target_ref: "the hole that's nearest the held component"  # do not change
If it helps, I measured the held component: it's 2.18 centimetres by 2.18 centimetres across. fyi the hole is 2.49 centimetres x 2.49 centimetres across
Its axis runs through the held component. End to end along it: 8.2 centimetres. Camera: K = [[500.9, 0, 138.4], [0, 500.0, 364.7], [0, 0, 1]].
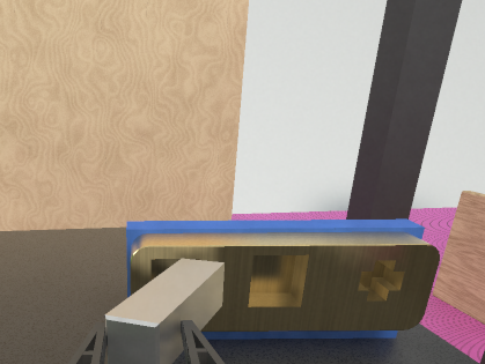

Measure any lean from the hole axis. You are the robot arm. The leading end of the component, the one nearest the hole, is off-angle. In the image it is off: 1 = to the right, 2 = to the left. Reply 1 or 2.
1
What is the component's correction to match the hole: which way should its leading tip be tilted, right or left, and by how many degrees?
Left, 24 degrees
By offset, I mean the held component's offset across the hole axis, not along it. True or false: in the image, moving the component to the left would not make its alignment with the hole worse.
True
